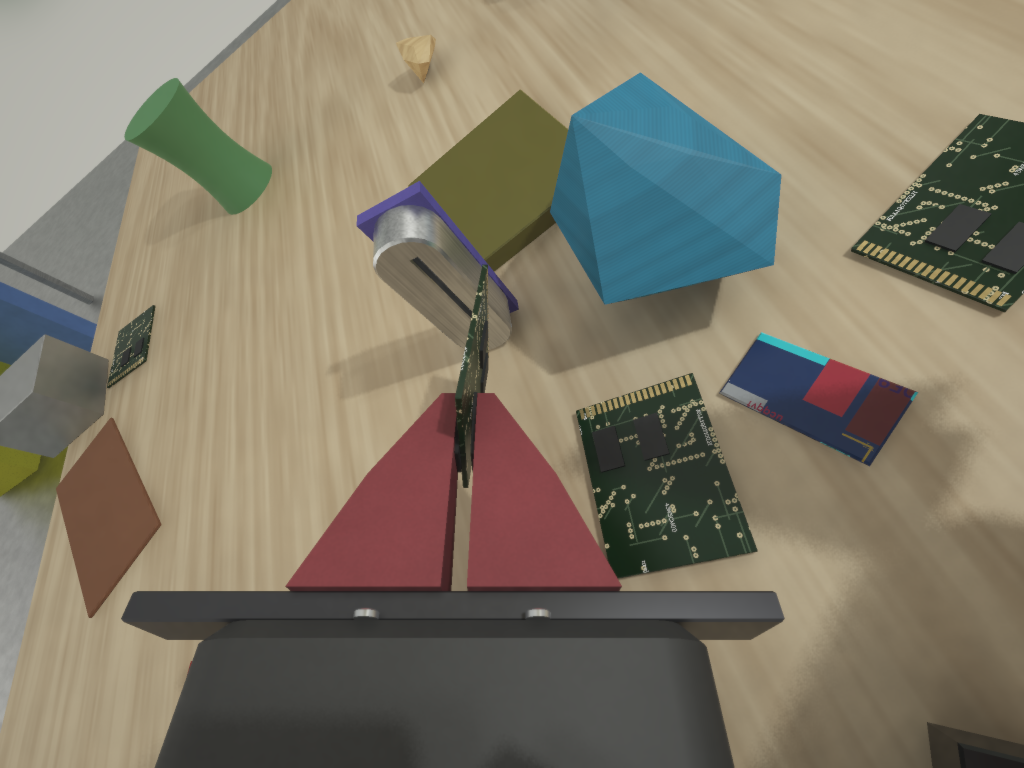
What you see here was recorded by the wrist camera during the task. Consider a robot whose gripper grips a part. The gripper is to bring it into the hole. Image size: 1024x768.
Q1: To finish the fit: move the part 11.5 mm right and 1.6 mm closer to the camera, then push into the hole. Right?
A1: Not yet. That move goes the wrong way. Tilt the part's back end 11.4 degrees right and 13.3 degrees farther from the camera, pivoting on its leading end. Twist it 28.4 degrees counterclockwise, as seen from its back end. Shift the part 11.5 mm left and 1.6 mm closer to the camera. Then push it straight in.
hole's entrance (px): [450, 294]
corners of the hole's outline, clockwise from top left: [411, 260], [417, 258], [481, 322], [477, 324]
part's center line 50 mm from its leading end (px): [465, 432]
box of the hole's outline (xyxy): [411, 258, 481, 324]
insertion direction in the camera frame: [-0.11, -0.86, 0.49]
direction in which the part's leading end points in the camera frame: [0.09, -0.73, 0.68]
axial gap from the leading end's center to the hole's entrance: 8.6 mm
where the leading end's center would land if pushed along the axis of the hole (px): [483, 295]
